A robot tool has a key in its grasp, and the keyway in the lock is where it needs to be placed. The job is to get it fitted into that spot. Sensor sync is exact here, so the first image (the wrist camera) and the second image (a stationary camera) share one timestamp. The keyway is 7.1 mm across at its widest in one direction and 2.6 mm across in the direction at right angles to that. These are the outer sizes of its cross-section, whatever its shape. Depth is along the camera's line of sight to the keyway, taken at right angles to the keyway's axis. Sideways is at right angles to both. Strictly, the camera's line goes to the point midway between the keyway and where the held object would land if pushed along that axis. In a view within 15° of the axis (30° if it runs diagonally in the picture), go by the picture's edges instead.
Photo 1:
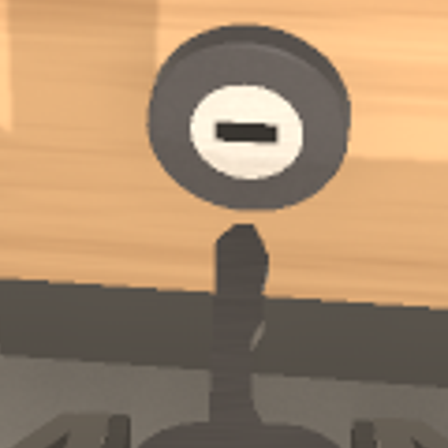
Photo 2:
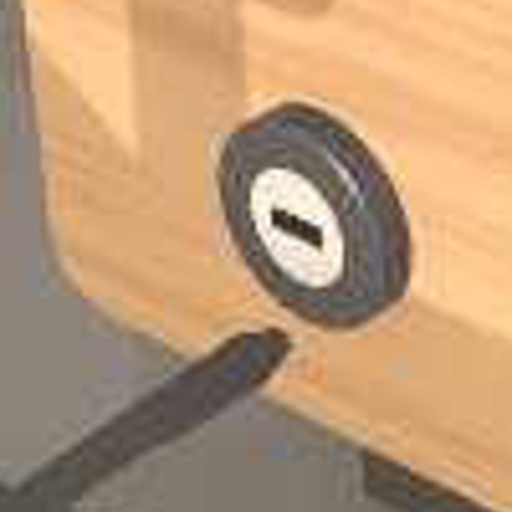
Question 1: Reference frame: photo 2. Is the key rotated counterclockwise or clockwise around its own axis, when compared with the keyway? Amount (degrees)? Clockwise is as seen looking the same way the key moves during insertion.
1° clockwise
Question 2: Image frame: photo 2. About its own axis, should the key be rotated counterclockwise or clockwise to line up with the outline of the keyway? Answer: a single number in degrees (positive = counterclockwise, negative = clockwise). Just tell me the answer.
1
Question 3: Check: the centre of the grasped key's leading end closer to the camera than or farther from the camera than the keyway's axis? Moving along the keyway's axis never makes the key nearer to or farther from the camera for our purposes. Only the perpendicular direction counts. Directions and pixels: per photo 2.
farther
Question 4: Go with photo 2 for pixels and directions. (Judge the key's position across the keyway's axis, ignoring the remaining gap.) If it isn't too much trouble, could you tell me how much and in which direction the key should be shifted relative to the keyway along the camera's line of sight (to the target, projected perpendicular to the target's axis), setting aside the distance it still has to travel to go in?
7 mm toward the camera
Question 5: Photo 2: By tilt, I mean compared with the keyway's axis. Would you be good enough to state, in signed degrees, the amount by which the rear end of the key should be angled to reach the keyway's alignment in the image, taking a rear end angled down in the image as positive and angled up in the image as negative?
-4°
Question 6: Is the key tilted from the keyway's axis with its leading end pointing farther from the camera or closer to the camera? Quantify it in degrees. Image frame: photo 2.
4° farther
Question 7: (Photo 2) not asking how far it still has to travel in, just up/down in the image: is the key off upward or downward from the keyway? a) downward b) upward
a
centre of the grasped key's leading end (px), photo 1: (244, 229)
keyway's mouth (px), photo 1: (246, 132)
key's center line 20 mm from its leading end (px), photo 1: (242, 347)
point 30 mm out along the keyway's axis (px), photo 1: (212, 308)
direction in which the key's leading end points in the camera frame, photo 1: [0.03, -0.67, 0.74]
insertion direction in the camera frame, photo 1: [0.13, -0.67, 0.73]
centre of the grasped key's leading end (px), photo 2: (282, 338)
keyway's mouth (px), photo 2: (297, 227)
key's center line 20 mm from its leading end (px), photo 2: (136, 440)
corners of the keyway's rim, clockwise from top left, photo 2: (270, 203), (322, 228), (324, 251), (272, 226)
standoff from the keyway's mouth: 3 mm
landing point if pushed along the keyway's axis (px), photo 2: (305, 325)
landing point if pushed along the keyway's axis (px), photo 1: (247, 213)
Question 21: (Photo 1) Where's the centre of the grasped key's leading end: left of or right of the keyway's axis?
right
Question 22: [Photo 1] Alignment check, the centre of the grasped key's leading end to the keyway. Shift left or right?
left
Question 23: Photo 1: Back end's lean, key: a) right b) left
a
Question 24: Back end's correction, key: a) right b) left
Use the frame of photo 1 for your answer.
b
